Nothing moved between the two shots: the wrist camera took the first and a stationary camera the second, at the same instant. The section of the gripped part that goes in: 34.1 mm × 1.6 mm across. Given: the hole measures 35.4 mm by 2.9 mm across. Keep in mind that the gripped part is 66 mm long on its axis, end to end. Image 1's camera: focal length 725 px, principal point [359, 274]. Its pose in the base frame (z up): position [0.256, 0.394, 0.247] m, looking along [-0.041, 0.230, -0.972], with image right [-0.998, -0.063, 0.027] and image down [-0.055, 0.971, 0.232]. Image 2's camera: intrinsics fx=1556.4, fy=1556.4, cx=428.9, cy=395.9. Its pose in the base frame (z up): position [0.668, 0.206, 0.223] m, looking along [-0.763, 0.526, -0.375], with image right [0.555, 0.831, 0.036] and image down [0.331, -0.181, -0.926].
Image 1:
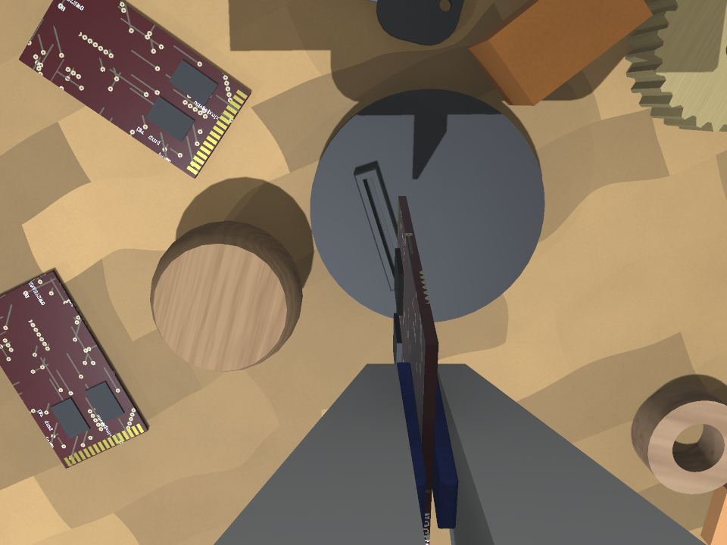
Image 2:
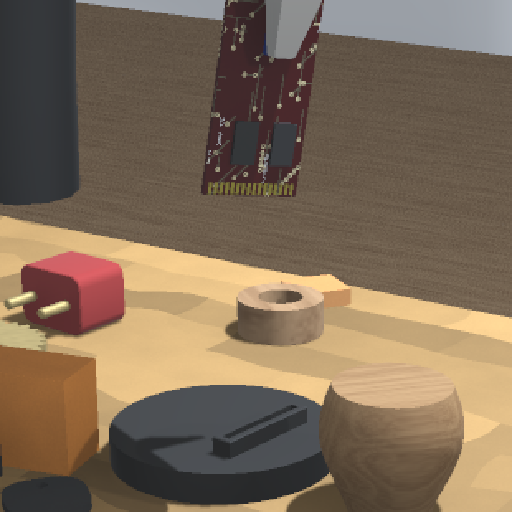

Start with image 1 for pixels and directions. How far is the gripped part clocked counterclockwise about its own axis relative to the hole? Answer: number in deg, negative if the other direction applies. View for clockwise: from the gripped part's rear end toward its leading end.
-18

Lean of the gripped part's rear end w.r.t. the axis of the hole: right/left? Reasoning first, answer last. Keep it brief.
Leading end at [400, 272]
50 mm back along its center line: [417, 395]
If it were straight, that would be at [428, 350]
The difference has a component of 9.1 px left
At about 6.71 px/mm, that's 9.1 / 6.71 = 1.4 mm
Its rear end leans asin(1.4 / 50) = 2° that way, so its leading end points right
Answer: left

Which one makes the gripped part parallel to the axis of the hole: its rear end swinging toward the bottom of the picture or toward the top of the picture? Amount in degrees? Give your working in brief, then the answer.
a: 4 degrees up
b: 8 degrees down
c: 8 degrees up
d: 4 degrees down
Leading end at [400, 272]
50 mm back along its center line: [417, 395]
If it were straight, that would be at [428, 350]
The difference has a component of 46.3 px toward the bottom of the picture
At about 6.33 px/mm, that's 46.3 / 6.33 = 7.3 mm
Its rear end leans asin(7.3 / 50) = 8° that way, so its leading end points toward the top of the picture
Answer: c

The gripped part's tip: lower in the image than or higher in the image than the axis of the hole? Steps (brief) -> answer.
Leading end at [400, 272], hole at [383, 230]
Gap along the axis ≈ 78.8 mm
Pushed straight in, it lands at [380, 216]
Its miss has a component of 14.7 px toward the top of the picture
Scale that way ≈ 3.08 px/mm
Offset = 14.7 / 3.08 = 4.8 mm
Answer: higher

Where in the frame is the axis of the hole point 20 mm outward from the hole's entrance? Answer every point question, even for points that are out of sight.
[387, 242]

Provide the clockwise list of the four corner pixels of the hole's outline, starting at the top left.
[362, 179], [371, 176], [403, 280], [395, 283]

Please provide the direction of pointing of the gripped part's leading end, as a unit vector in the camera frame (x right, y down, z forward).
[0.00, -0.37, 0.93]

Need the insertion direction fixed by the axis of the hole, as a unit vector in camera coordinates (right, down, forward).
[-0.03, -0.23, 0.97]

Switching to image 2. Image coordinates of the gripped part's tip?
[249, 195]

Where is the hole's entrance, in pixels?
[261, 421]

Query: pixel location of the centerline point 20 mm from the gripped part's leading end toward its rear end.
[257, 132]

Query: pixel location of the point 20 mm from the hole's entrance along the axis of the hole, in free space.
[260, 365]

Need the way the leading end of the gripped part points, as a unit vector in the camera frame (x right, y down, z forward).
[-0.17, 0.94, 0.31]

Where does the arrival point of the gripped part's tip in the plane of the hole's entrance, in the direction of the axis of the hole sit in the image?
[250, 425]

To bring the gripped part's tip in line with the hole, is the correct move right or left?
right

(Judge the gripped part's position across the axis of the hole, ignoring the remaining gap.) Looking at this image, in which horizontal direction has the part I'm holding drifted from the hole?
To the left.
